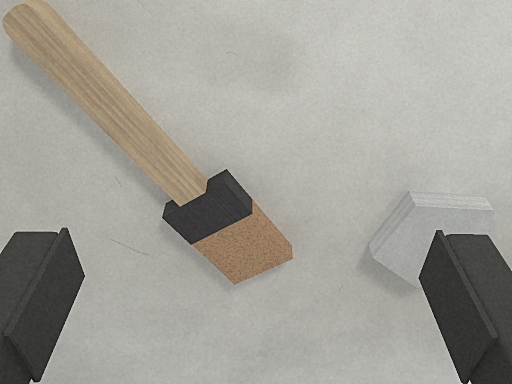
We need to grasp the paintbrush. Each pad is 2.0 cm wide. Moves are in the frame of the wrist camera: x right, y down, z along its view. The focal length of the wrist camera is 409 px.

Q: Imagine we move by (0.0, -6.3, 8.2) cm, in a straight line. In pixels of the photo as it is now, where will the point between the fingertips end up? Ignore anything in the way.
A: (253, 99)

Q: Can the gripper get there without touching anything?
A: No

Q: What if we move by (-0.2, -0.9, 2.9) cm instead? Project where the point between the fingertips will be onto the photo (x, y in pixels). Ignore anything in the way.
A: (247, 217)

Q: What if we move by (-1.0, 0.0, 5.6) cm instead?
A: (229, 233)
